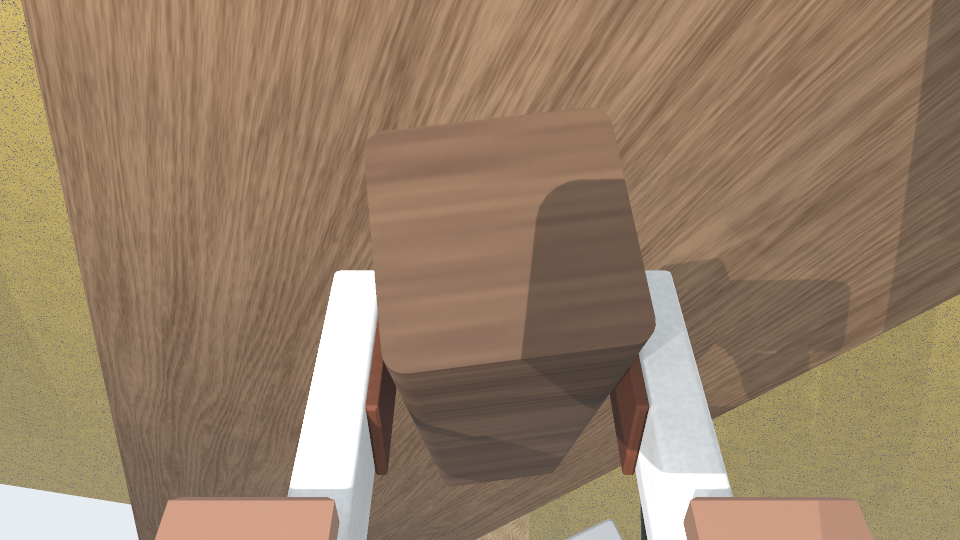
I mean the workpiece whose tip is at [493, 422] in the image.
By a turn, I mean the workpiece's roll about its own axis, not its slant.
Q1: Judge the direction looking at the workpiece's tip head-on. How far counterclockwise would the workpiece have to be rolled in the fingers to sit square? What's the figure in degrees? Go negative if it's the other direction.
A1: 7
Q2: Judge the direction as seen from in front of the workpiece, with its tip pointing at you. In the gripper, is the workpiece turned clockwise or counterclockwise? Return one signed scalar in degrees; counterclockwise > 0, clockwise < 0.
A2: -7
